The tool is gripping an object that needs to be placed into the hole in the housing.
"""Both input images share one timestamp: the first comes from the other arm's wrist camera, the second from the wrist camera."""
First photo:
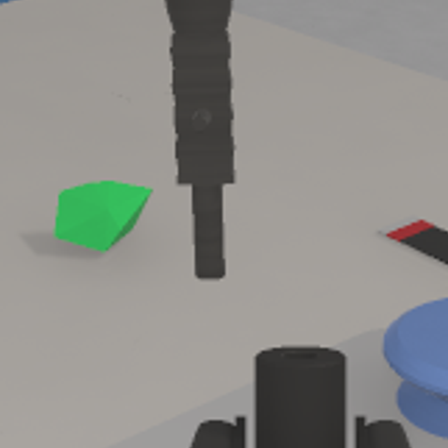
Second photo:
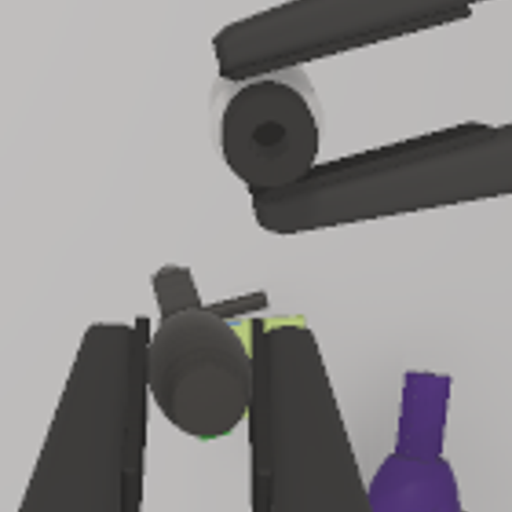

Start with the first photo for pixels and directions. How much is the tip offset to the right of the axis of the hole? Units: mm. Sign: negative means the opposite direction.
-11.7
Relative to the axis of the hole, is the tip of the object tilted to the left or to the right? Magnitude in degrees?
Right, 1 degree
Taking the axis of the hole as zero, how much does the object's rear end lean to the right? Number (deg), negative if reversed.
-1
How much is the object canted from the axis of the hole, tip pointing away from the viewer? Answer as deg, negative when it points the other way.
4
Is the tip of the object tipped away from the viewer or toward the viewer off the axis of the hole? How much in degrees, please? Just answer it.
Away, 4 degrees
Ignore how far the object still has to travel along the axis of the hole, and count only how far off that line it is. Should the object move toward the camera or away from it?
toward
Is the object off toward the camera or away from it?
away
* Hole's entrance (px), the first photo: [300, 354]
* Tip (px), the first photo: [210, 276]
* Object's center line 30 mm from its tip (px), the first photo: [200, 48]
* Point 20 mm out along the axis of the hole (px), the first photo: [300, 196]
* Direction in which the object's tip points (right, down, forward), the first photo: [0.02, 0.94, 0.34]
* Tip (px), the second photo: [170, 280]
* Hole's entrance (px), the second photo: [270, 141]
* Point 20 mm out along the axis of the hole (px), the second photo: [275, 165]
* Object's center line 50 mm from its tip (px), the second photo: [203, 386]
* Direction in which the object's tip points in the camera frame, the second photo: [-0.05, -0.27, 0.96]
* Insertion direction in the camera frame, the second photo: [0.03, -0.27, 0.96]
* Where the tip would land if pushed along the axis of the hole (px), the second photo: [171, 268]
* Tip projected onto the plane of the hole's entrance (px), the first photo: [211, 331]
